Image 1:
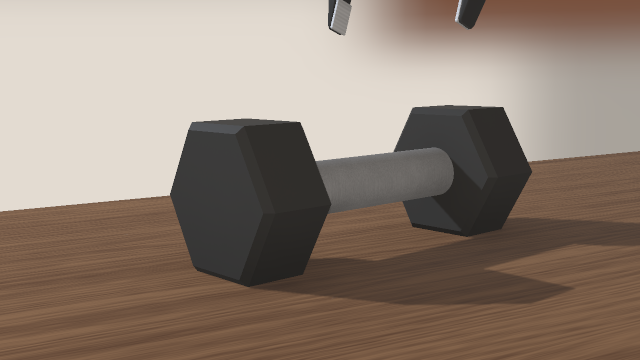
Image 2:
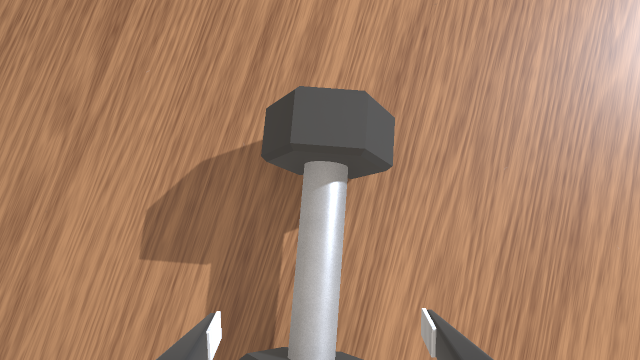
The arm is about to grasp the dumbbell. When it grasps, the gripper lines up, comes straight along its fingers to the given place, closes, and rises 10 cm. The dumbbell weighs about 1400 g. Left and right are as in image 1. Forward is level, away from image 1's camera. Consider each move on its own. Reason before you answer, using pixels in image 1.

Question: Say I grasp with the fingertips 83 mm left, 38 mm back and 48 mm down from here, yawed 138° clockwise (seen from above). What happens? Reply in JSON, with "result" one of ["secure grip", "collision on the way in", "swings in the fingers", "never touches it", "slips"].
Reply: Open fingertips: (130, 141) and (297, 138)
Their height above the table: 53 mm
Way in: clear.
The fingers overlap it by 12 mm from their tips.
They meet a corner or a slope.
That's too steep for friction to hold.
Answer: {"result": "slips"}

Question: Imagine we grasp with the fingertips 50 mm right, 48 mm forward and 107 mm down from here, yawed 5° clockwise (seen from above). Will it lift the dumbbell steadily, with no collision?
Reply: Open fingertips: (429, 221) and (537, 239)
Their height above the table: -6 mm
Way in: a finger hits the table at (547, 227).
Answer: No

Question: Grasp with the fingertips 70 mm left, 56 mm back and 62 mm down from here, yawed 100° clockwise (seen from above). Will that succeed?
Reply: Open fingertips: (159, 184) and (310, 168)
Their height above the table: 40 mm
Way in: a finger hits the dumbbell at (319, 163).
Answer: No

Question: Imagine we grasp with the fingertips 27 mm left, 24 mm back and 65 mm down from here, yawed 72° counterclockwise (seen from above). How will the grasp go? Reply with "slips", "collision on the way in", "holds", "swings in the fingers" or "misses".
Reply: Open fingertips: (270, 177) and (408, 166)
Their height above the table: 37 mm
Way in: a finger hits the dumbbell at (257, 125).
Answer: collision on the way in
